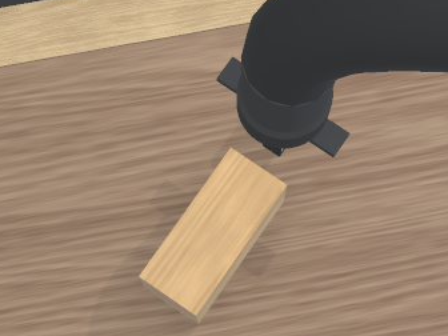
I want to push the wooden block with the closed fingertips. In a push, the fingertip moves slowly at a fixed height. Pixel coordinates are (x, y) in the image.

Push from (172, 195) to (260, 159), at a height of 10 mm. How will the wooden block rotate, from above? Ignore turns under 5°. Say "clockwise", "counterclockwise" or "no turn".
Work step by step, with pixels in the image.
In the image, it goes mostly right.
The center of mass is at (214, 237). Projected to the push's height, it's at (214, 242).
The push's line passes above the center of mass.
Pushing right, above the center of mass, turns it clockwise.
Answer: clockwise
